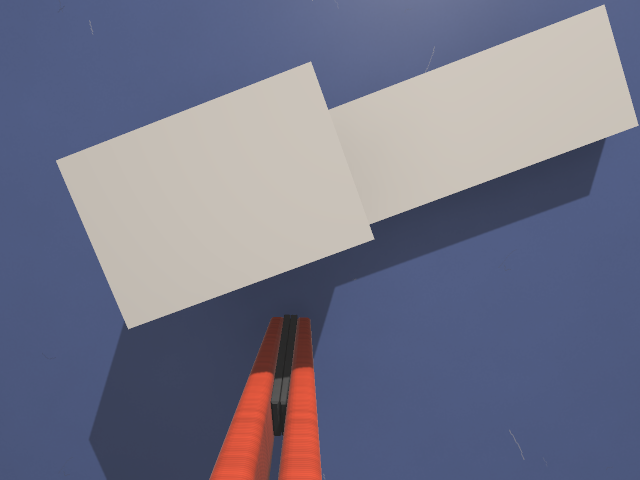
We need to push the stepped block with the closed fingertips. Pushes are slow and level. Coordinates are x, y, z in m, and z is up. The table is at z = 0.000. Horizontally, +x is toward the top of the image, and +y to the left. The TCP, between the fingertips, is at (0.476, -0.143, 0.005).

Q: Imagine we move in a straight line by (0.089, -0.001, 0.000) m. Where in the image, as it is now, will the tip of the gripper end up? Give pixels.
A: (292, 63)

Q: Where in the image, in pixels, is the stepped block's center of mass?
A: (314, 178)

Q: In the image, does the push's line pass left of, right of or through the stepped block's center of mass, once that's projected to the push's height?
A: Left of it

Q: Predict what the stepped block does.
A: It slides, and turns clockwise by about 40° (seen from above).

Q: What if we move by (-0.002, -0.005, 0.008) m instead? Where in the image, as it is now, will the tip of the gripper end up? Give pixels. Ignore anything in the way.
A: (305, 344)

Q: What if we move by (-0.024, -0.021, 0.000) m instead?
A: (351, 396)

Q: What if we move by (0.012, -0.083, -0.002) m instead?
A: (528, 295)
